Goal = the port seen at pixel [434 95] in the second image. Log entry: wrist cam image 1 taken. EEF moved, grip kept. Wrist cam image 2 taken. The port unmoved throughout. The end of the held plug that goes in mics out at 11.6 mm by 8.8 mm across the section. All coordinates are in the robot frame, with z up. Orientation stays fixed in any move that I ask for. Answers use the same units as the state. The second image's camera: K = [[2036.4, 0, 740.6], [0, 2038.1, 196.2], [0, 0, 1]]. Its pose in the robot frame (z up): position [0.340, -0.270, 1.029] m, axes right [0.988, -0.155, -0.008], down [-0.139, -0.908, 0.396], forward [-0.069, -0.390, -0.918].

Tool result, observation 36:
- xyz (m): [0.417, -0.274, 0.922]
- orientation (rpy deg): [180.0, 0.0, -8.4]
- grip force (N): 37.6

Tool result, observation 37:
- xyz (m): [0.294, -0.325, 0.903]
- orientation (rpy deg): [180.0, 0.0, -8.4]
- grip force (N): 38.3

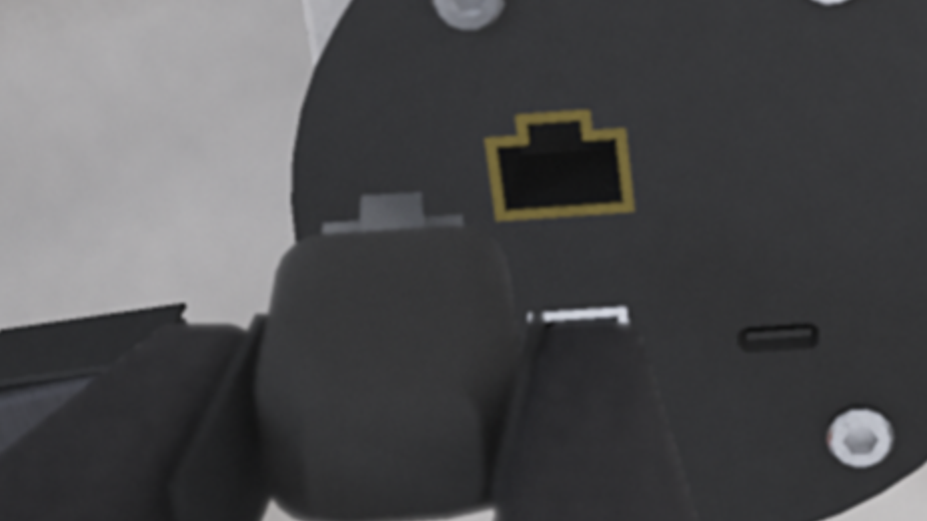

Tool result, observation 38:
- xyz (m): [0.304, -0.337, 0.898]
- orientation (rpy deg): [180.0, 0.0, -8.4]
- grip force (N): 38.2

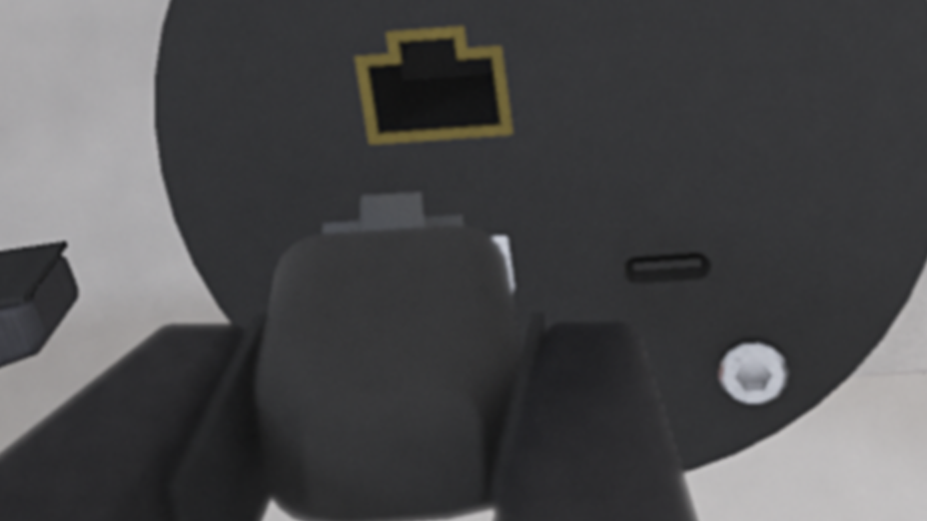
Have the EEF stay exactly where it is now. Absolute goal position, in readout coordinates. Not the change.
[0.304, -0.337, 0.898]

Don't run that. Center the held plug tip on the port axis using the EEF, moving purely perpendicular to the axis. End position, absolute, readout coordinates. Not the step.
[0.305, -0.332, 0.898]
